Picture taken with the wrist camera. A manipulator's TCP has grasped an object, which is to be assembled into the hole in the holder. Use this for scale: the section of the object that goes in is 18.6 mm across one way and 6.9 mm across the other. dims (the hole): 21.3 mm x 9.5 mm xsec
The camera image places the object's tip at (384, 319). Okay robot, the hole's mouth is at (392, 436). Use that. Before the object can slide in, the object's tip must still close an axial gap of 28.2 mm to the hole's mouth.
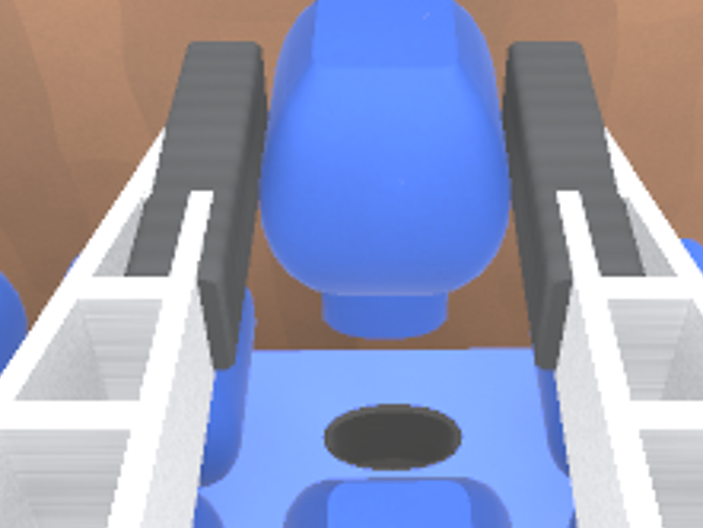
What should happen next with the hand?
Shift the object 1.3 mm right and 2.6 mm to the near side. Then push it straight in.
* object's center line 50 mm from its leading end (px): (384, 69)
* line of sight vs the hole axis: 28.3°
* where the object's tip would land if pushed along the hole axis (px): (384, 421)
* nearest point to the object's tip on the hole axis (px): (393, 335)
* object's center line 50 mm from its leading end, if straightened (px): (384, 69)
